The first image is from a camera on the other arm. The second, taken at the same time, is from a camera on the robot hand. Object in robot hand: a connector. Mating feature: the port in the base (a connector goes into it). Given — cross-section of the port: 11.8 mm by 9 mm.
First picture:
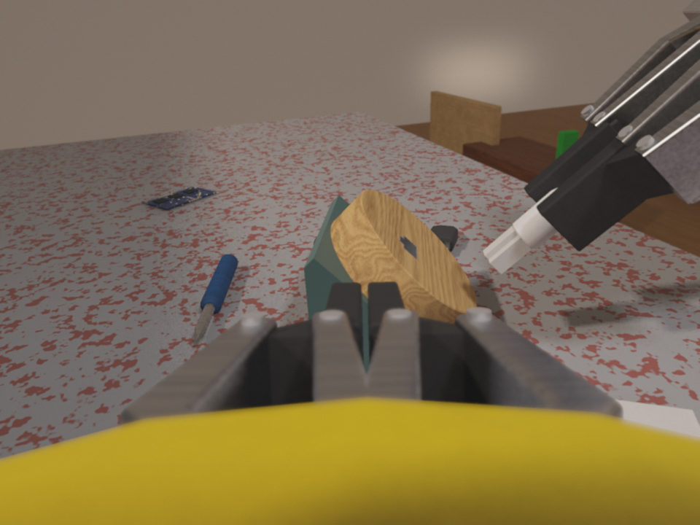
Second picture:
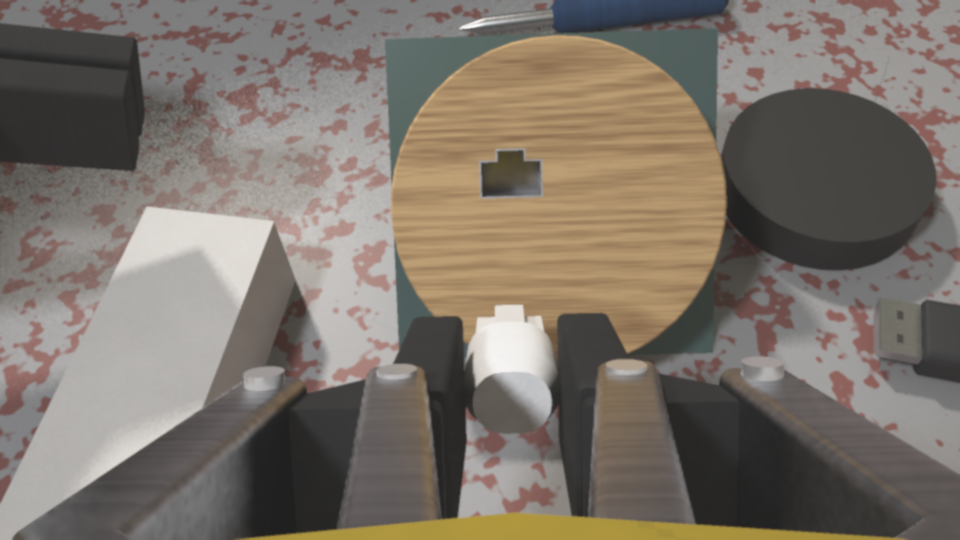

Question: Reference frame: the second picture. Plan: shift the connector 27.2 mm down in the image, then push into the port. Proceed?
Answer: Not yet. That move goes the wrong way. Shift the connector 27.2 mm up in the image. Then guide it straight in.
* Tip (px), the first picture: [493, 262]
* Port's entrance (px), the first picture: [410, 247]
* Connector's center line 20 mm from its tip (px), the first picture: [533, 228]
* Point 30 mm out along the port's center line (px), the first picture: [466, 195]
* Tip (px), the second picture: [509, 334]
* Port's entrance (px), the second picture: [511, 178]
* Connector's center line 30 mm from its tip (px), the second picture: [511, 382]
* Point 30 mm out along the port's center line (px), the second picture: [512, 190]
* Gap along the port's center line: 18.3 mm
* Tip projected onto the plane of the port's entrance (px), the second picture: [509, 312]
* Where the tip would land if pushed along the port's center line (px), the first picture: [458, 291]
